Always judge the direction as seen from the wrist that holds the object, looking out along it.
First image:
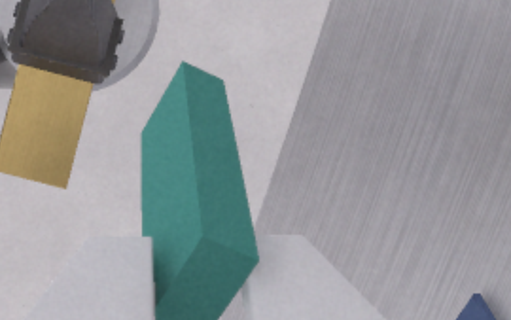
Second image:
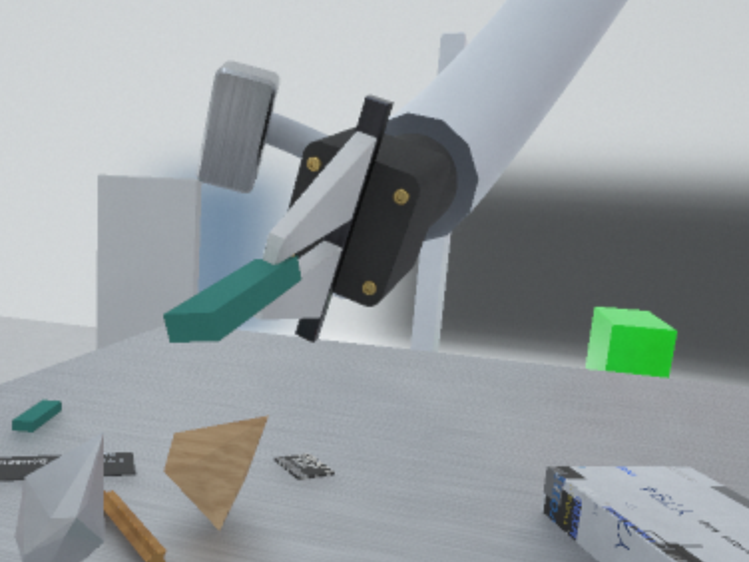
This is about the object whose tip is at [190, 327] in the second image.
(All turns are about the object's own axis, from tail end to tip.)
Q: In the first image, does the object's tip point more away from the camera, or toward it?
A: Away
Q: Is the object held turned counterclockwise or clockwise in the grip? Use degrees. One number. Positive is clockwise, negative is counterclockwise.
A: 27
